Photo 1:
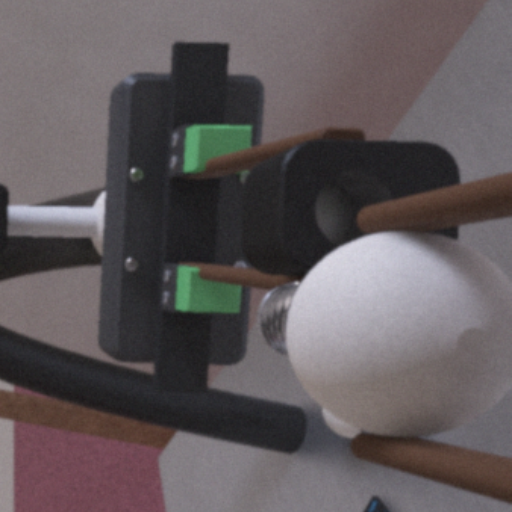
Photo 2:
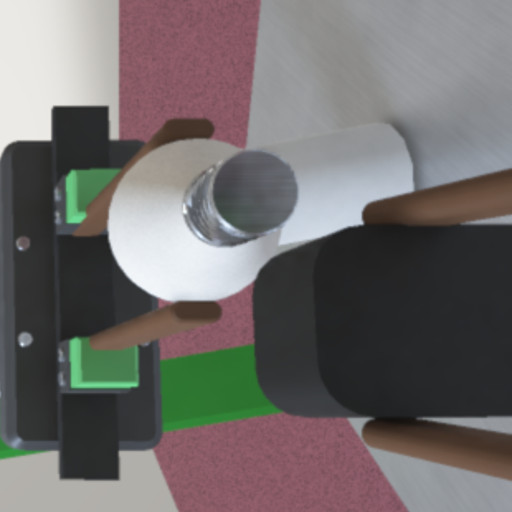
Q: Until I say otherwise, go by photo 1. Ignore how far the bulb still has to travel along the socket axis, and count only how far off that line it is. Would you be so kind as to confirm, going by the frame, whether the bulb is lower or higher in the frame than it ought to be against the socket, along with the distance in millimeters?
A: Lower, 22.7 mm
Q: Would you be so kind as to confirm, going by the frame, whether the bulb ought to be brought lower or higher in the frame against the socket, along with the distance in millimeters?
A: Higher, 22.7 mm
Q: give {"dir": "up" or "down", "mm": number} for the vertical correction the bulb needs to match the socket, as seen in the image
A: {"dir": "up", "mm": 22.7}
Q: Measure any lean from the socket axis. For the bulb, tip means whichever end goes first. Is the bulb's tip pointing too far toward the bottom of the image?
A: No
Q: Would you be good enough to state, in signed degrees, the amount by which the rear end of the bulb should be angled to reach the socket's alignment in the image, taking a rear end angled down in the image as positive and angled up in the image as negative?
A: -4.7°
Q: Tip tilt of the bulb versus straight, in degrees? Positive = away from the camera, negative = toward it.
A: -3.3°
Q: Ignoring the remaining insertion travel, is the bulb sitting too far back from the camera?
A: No.
